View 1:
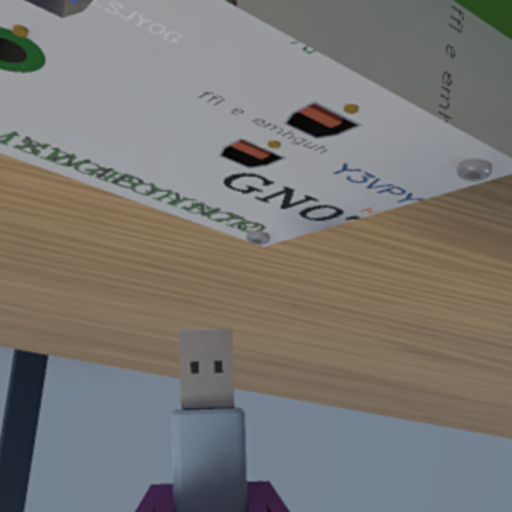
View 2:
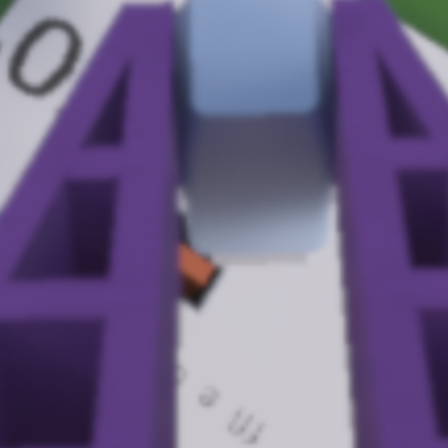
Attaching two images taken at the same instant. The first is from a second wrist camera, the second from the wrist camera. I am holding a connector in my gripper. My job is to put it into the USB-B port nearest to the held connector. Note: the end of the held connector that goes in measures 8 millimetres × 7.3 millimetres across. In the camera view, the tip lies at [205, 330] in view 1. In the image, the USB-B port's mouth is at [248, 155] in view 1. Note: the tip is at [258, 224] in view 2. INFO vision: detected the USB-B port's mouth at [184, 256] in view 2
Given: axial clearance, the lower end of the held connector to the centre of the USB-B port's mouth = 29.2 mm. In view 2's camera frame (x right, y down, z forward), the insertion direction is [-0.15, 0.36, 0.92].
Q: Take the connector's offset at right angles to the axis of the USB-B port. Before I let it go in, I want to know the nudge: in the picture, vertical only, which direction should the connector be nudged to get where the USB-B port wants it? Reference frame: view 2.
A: Up

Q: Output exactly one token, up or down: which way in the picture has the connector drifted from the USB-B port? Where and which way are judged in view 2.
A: down

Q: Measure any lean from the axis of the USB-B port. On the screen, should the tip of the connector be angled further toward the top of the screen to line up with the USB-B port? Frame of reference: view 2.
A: Yes

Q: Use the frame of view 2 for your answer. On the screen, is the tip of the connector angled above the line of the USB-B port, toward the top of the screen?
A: No

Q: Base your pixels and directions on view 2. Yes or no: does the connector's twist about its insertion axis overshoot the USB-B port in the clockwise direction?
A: No

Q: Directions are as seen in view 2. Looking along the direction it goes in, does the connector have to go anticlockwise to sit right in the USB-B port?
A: No

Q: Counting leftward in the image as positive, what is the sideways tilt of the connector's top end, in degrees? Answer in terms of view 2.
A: 10°

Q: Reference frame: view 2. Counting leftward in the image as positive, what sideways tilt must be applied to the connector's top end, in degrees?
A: -10°
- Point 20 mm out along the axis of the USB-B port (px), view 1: [231, 278]
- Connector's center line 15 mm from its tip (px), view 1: [208, 428]
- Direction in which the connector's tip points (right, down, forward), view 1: [-0.03, -1.00, -0.05]
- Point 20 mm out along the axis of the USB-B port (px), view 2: [211, 220]
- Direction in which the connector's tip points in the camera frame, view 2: [0.02, 0.47, 0.88]
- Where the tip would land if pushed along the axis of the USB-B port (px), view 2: [211, 277]
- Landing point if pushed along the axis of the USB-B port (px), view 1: [231, 147]

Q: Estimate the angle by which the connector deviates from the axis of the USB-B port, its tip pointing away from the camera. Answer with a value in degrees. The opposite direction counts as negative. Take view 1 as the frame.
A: -6

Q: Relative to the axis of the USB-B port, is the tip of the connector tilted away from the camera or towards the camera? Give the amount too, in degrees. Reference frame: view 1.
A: 6° towards
